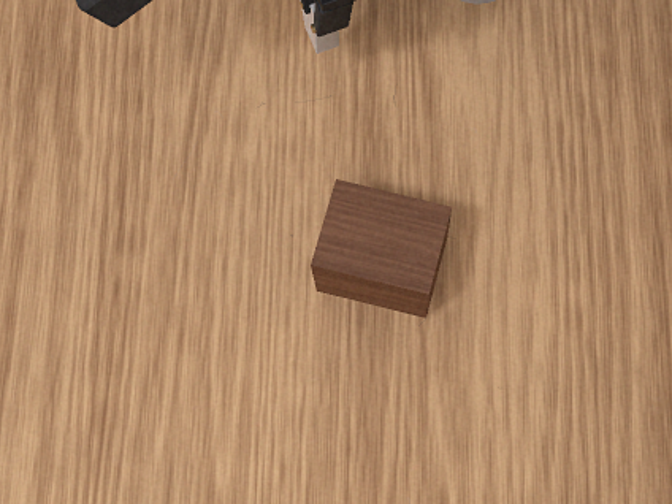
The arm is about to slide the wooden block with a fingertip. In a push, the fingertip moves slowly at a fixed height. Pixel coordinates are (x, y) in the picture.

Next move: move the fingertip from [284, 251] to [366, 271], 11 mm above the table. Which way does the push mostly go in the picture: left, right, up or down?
right

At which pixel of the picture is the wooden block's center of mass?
[382, 250]

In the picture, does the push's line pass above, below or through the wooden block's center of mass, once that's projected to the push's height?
Below it

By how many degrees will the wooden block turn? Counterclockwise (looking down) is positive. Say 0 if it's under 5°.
37
